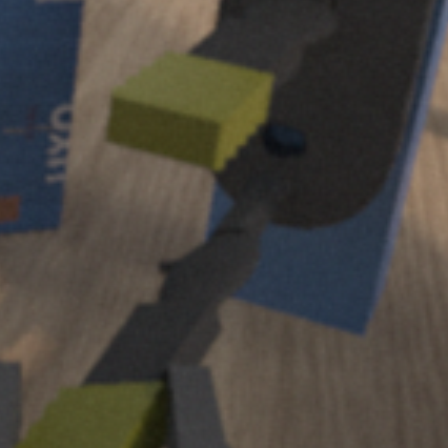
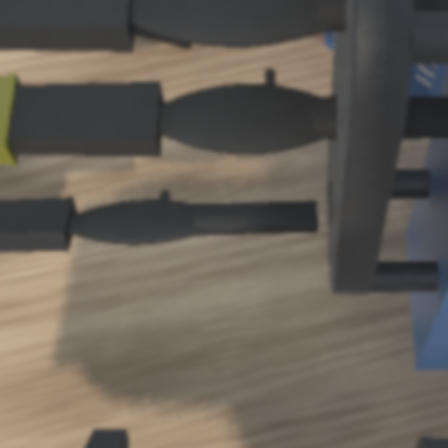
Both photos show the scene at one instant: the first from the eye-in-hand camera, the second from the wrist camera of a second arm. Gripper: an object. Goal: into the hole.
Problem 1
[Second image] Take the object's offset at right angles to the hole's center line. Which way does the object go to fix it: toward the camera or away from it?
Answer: Toward the camera, 5.5 mm.
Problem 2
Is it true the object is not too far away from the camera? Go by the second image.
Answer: No
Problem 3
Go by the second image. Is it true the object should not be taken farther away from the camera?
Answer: Yes
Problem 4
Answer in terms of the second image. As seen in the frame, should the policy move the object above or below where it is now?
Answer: Above
